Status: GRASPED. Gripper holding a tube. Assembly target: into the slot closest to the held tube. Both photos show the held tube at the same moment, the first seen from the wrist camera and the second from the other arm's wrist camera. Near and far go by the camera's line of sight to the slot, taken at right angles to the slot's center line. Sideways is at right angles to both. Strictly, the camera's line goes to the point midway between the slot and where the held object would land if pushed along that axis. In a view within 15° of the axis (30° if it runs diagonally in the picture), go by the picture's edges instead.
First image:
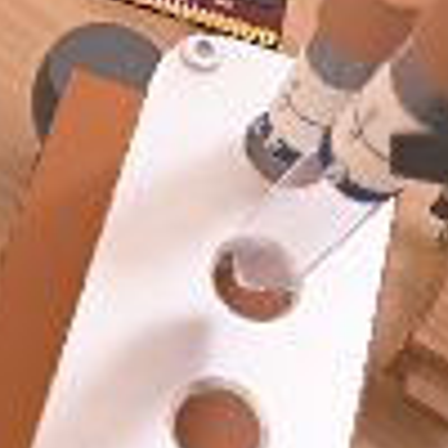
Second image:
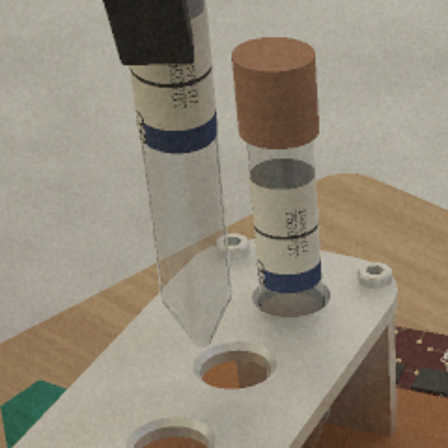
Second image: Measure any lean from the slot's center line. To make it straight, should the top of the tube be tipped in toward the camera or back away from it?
It should be tipped 7.7 degrees back away from the camera.
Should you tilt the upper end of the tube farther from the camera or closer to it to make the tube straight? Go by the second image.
farther
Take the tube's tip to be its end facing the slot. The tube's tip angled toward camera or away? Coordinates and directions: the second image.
away
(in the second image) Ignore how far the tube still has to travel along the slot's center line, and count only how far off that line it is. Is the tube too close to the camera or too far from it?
Too close
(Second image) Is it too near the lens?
Yes
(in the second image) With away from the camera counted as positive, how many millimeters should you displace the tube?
3 mm
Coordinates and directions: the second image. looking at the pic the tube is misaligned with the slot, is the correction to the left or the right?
to the right
